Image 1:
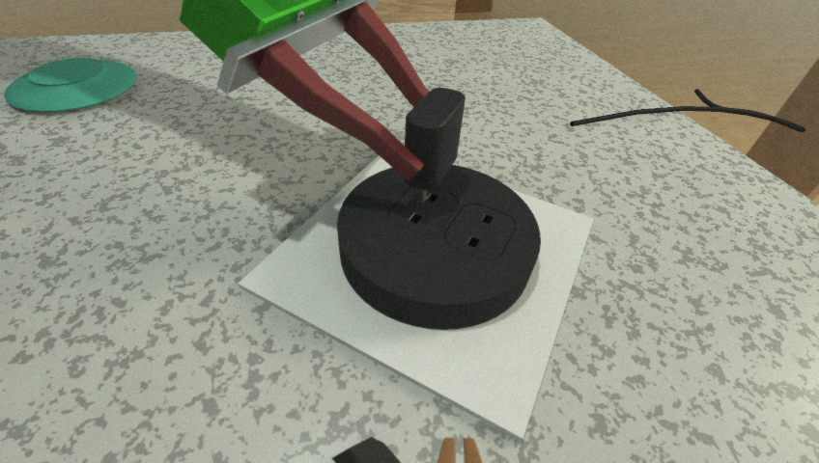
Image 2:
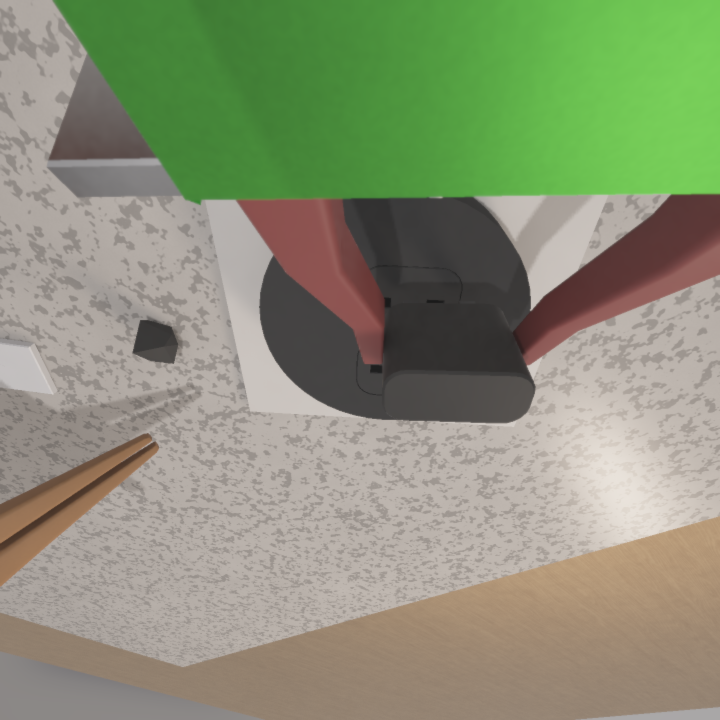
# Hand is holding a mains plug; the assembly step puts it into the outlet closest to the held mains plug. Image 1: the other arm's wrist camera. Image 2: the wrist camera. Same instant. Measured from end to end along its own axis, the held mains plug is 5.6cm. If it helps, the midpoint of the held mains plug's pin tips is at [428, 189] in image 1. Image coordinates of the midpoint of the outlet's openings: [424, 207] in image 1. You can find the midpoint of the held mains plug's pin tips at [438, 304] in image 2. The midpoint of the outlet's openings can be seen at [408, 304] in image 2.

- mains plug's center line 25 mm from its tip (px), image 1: [432, 155]
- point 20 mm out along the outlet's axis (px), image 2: [410, 330]
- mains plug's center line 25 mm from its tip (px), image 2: [445, 339]
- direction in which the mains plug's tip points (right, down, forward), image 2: [0.07, -0.61, 0.79]
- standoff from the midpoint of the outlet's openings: 4 mm
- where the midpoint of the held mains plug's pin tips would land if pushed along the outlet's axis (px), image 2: [437, 299]
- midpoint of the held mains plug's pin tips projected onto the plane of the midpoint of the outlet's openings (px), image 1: [428, 195]
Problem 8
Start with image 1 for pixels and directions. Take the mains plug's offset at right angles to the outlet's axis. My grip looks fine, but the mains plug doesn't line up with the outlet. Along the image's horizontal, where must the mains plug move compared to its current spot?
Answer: To the left of it.
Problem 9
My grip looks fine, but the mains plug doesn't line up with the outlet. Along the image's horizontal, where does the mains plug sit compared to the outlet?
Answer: To the right of it.
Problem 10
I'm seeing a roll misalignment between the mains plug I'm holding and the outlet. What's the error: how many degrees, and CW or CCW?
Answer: 3° CCW
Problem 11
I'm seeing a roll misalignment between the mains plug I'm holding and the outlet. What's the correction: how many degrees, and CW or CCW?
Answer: 3° CW
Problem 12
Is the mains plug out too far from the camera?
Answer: Yes
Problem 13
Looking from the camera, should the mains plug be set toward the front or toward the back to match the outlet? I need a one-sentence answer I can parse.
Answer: It should be set toward the front.
